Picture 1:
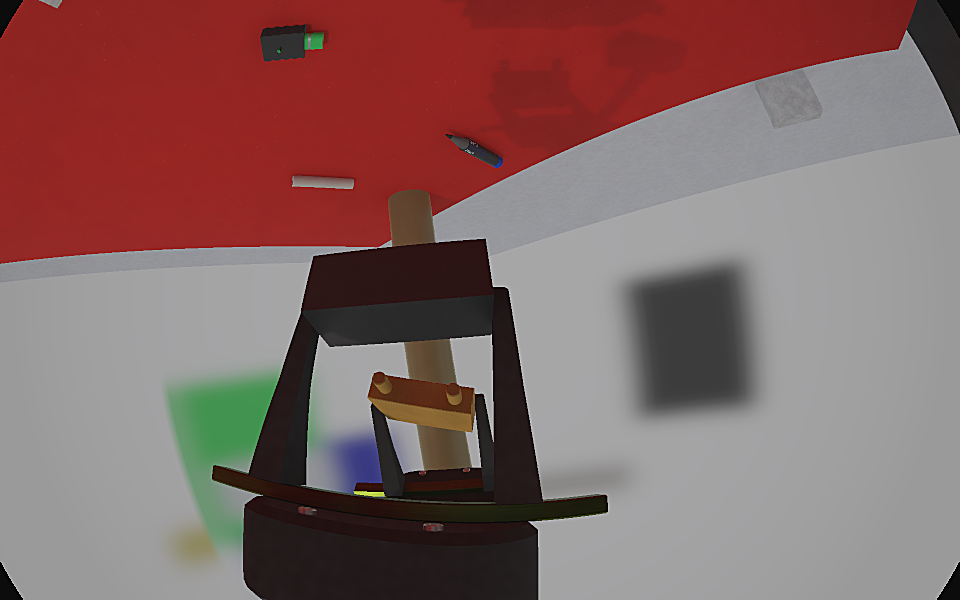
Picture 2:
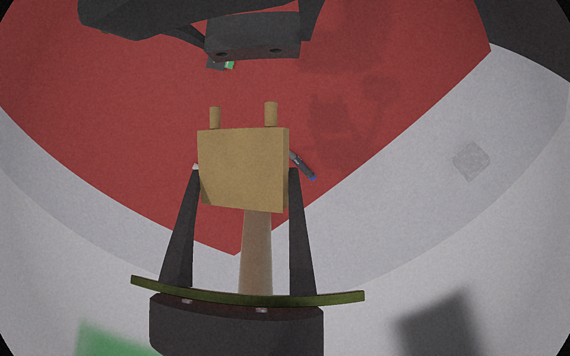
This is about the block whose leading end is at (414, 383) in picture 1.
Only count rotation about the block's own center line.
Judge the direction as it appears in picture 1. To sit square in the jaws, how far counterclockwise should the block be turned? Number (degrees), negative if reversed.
+12.8
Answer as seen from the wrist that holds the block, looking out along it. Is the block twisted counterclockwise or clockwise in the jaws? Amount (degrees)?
Counterclockwise, 12.8°
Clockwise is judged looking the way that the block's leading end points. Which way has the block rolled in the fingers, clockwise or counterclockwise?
Counterclockwise
